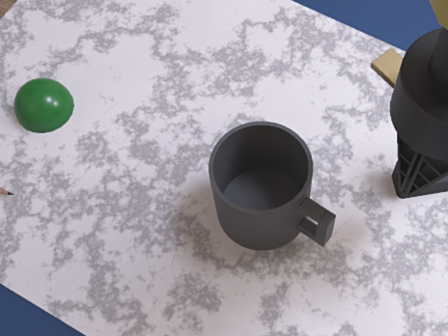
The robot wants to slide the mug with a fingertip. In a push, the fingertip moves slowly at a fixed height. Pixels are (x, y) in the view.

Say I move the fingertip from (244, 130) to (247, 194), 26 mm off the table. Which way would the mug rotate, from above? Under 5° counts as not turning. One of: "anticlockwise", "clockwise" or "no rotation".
anticlockwise
